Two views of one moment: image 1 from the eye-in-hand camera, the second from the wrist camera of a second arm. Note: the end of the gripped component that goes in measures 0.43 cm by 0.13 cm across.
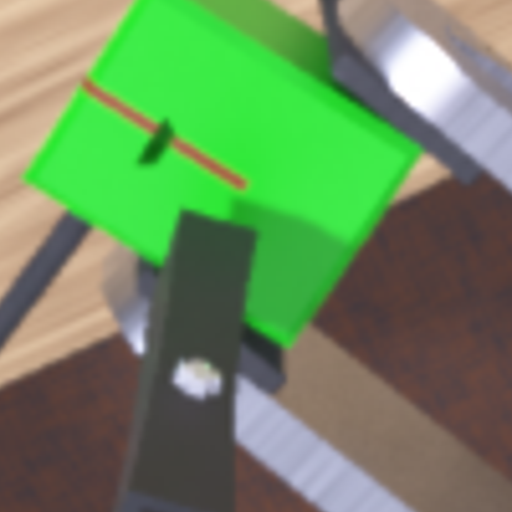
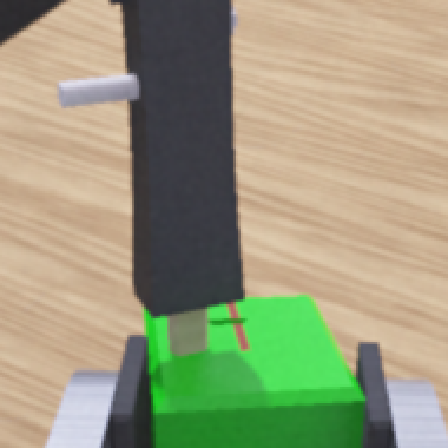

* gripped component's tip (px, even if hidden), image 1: [206, 243]
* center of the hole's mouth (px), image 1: [157, 145]
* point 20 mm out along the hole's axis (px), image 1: [121, 230]
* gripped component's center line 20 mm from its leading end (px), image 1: [189, 357]
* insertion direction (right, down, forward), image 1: [0.08, -0.18, 0.98]
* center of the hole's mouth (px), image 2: [227, 321]
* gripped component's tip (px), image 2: [191, 350]
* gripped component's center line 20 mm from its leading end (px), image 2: [182, 157]
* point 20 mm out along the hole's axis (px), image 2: [226, 136]
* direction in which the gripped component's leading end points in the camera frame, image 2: [0.01, 0.89, 0.46]
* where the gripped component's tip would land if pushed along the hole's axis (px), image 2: [191, 352]
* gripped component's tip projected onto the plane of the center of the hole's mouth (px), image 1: [206, 242]

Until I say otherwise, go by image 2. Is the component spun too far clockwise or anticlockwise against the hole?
anticlockwise

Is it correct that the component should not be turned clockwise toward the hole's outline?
No

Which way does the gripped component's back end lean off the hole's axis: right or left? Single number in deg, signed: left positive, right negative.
1

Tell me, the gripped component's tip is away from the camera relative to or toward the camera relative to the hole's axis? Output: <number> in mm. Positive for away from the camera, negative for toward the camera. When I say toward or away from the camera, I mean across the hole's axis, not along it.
-7.7

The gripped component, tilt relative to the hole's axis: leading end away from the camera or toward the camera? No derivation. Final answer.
away

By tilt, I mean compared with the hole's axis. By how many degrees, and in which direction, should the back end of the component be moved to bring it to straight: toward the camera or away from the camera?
4°, away from the camera

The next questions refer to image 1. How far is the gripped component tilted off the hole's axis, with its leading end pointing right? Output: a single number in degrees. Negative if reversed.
-3

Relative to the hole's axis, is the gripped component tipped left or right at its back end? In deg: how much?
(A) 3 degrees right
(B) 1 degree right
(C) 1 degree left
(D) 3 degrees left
A
